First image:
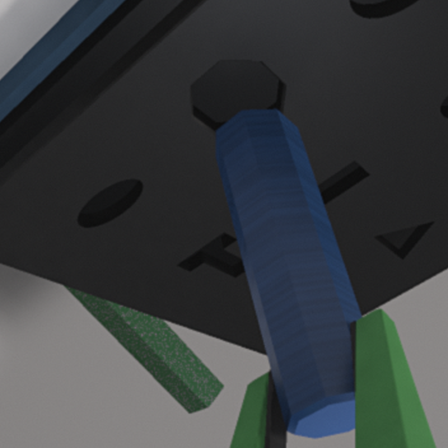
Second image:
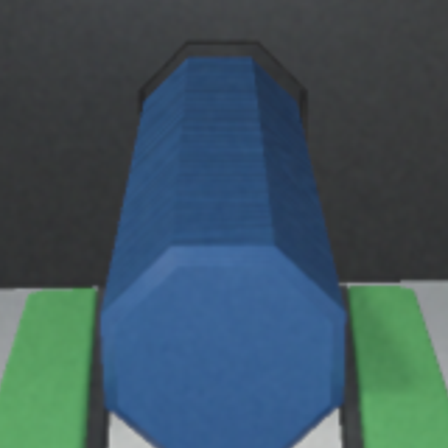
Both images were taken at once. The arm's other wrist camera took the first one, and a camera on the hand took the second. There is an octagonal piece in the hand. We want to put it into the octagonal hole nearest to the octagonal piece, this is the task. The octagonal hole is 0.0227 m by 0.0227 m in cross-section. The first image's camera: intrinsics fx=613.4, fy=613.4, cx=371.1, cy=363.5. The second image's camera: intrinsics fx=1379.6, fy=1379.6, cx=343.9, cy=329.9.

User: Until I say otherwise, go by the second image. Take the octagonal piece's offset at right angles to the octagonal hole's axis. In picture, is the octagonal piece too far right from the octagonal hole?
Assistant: No
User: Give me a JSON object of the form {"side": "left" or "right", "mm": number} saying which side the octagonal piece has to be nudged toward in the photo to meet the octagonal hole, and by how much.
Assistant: {"side": "right", "mm": 1}
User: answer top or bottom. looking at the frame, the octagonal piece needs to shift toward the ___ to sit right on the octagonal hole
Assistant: bottom
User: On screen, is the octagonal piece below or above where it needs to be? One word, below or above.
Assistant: above
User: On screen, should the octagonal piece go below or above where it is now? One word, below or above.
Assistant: below
